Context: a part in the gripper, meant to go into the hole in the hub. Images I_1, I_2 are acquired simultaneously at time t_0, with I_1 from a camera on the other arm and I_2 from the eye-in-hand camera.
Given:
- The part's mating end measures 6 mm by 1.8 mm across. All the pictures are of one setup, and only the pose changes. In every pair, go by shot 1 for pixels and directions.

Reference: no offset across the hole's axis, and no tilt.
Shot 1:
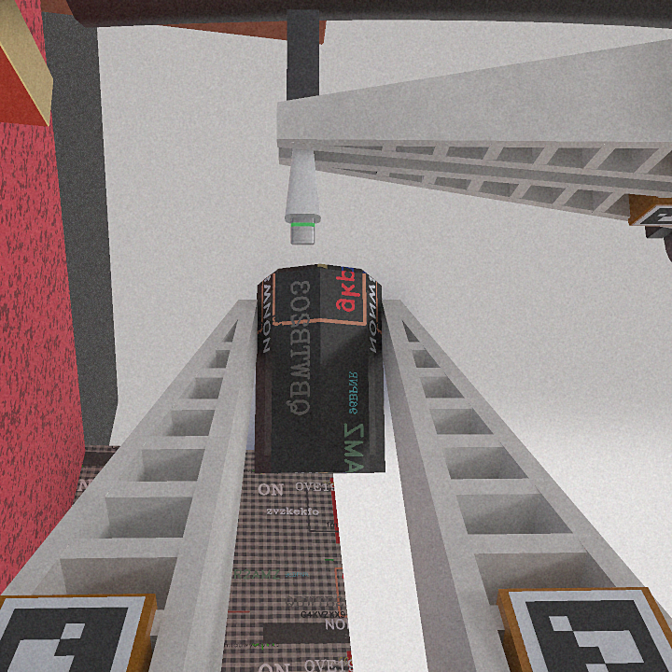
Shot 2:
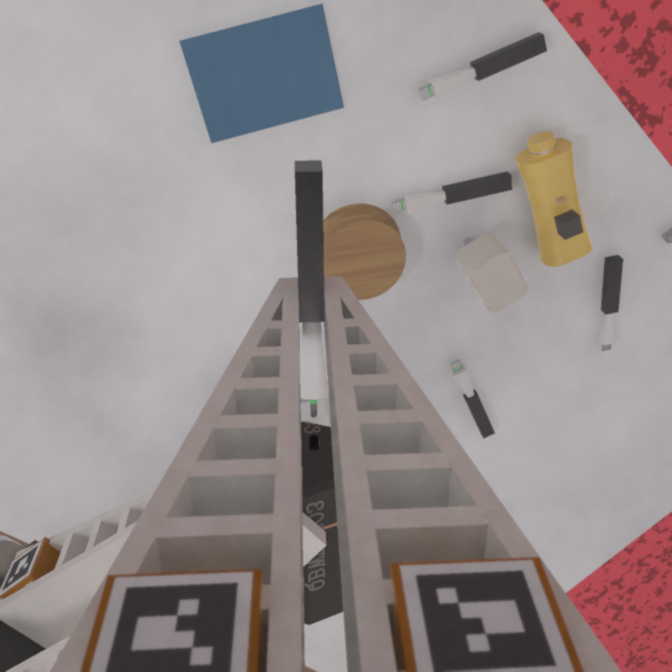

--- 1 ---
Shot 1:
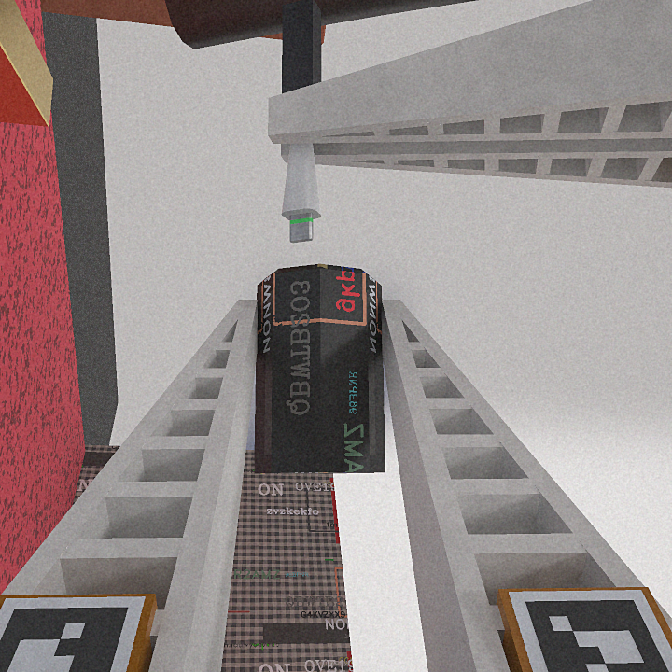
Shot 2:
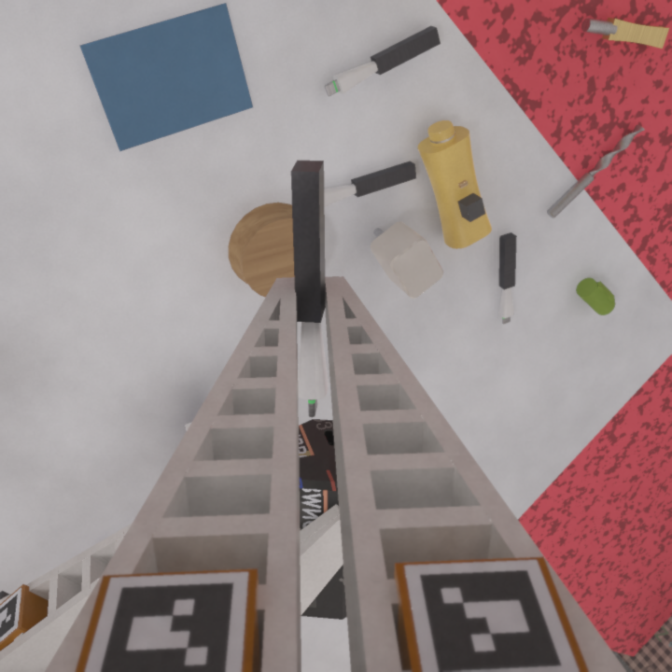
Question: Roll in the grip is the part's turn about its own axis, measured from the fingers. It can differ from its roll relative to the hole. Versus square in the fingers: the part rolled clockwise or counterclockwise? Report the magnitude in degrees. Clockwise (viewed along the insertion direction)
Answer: Clockwise, 9°
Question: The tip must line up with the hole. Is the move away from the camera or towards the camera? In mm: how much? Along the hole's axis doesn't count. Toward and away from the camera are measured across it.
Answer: Away, 4.6 mm
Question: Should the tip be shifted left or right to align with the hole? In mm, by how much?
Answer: Right, 0.4 mm
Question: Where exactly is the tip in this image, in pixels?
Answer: (301,240)
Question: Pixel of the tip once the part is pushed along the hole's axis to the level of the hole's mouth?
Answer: (301,277)
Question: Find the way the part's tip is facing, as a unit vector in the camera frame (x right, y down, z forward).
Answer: [0.01, 0.98, -0.20]

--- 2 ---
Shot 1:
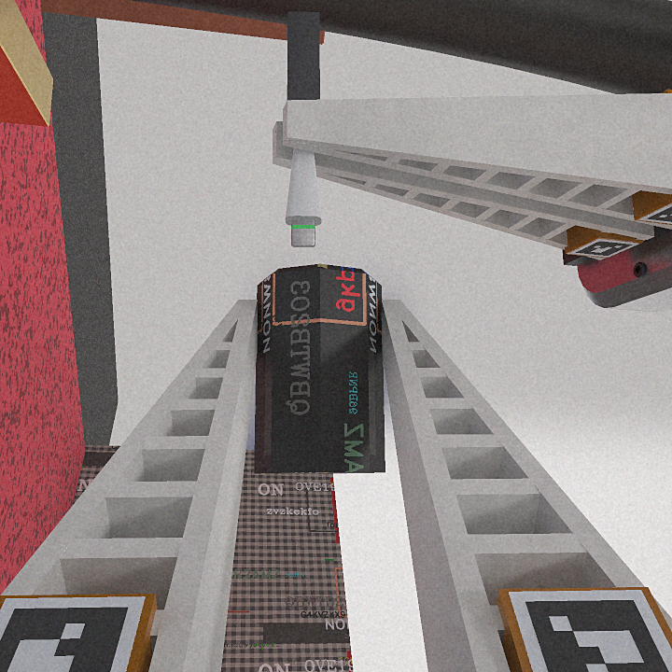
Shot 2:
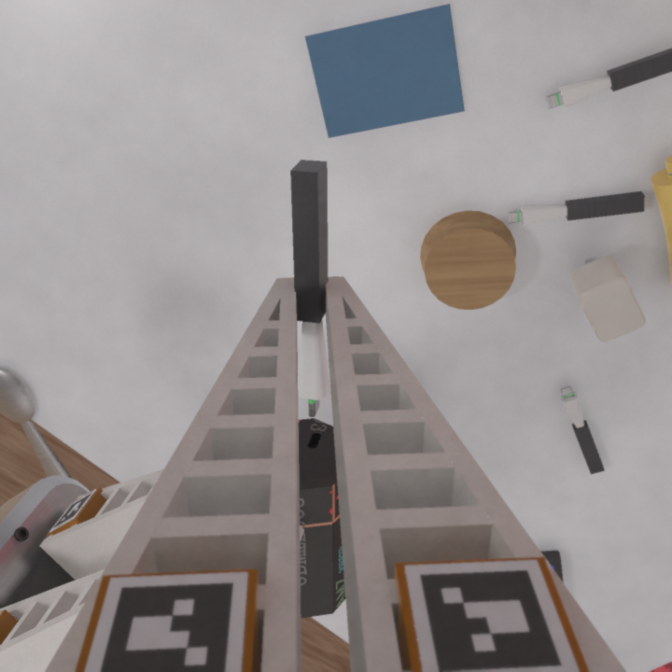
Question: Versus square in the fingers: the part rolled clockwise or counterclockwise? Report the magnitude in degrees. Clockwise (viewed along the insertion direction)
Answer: Clockwise, 16°
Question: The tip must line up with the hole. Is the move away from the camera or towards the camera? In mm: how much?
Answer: Towards, 0.1 mm
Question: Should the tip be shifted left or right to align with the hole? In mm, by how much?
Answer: Left, 0.1 mm
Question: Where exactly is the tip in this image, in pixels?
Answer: (303,246)
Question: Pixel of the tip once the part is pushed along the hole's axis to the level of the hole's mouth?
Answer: (303,282)
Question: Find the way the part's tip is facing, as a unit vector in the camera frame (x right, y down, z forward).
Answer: [0.01, 0.98, -0.20]

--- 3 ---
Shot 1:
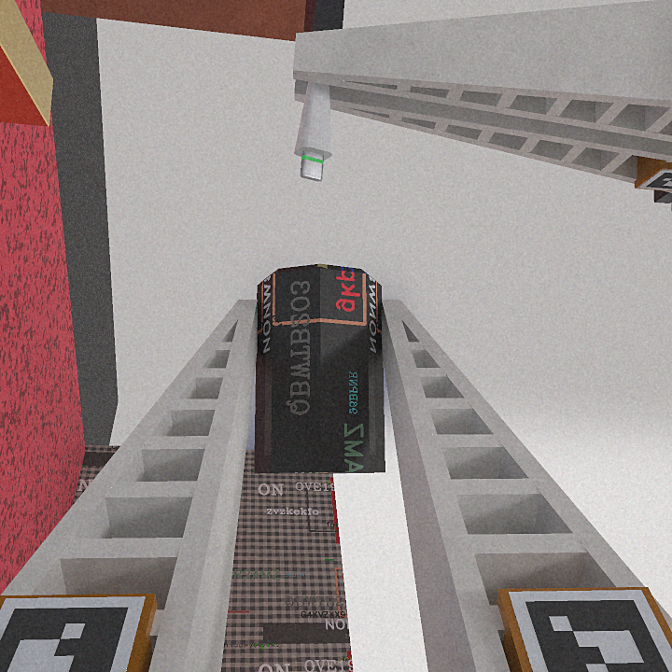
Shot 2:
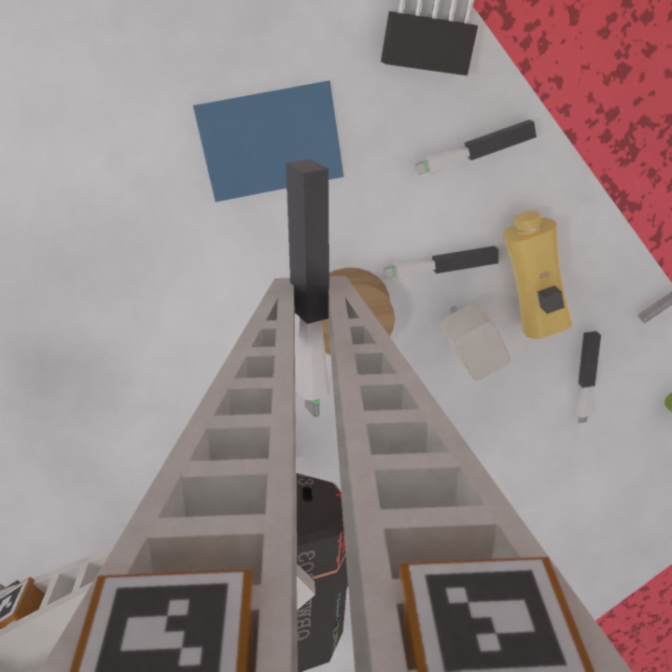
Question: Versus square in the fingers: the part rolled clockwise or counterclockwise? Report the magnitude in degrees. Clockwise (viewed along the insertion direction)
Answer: Counterclockwise, 27°
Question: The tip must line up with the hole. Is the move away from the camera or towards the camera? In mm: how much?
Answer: Away, 0.1 mm
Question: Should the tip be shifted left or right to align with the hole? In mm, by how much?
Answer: Left, 2.1 mm
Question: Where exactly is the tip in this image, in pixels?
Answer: (311,178)
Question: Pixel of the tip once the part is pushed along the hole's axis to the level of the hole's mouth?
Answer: (311,282)
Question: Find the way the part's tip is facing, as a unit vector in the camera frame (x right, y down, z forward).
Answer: [-0.07, 0.99, -0.14]
